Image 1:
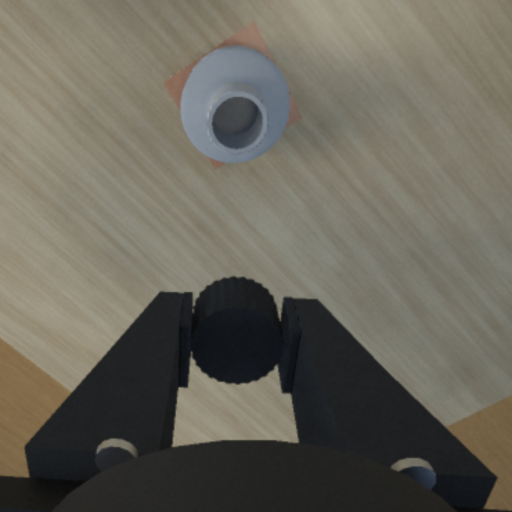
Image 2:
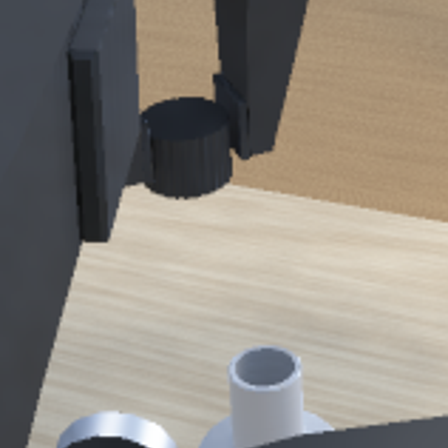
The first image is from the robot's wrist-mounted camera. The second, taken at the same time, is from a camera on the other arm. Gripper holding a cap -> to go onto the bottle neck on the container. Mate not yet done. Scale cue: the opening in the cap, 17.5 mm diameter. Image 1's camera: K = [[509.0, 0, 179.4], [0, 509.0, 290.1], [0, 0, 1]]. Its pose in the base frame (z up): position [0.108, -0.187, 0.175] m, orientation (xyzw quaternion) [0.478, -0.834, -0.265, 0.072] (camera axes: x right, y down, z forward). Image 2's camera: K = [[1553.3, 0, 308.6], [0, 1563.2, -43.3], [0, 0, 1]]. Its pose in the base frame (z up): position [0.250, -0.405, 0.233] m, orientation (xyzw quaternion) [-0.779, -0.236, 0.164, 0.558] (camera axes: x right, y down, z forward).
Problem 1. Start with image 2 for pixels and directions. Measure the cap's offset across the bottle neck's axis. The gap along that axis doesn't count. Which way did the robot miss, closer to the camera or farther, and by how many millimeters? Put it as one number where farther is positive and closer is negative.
+38.5 mm
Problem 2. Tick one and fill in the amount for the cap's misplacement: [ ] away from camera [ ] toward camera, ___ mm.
Away from camera, 38.5 mm
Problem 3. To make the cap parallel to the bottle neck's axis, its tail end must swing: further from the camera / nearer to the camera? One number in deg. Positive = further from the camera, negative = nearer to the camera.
0
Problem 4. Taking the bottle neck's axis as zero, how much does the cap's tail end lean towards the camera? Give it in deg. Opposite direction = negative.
0
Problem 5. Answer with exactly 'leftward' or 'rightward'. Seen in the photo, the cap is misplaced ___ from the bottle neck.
leftward
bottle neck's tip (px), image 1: (237, 123)
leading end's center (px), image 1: (234, 313)
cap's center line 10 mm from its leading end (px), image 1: (236, 335)
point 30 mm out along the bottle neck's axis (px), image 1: (242, 151)
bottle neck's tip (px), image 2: (264, 367)
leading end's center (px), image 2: (187, 174)
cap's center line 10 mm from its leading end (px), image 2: (184, 136)
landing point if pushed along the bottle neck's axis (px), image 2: (194, 270)
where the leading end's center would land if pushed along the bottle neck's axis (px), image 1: (232, 267)
